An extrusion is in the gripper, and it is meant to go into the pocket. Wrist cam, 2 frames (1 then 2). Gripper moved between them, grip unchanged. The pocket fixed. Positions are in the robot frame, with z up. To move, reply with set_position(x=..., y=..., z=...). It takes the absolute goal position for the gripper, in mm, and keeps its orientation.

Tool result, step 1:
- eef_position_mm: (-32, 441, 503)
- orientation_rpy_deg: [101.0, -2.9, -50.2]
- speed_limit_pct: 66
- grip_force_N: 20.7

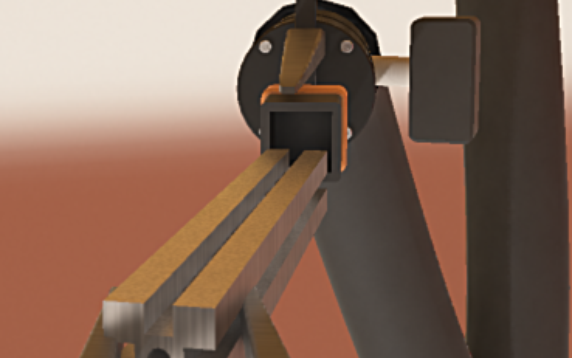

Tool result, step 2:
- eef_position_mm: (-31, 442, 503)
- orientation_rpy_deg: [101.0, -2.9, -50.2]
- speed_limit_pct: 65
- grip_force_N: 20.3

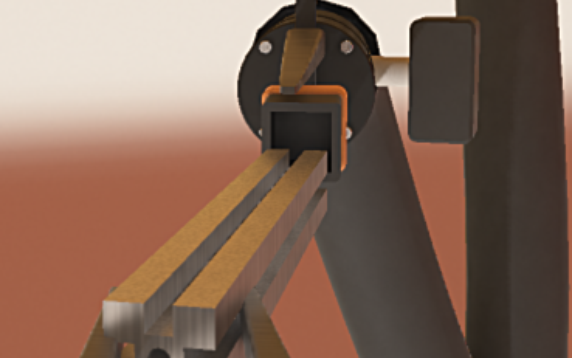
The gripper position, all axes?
(-31, 442, 503)

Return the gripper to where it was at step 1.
set_position(x=-32, y=441, z=503)

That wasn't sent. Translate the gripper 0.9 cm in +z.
set_position(x=-31, y=442, z=512)
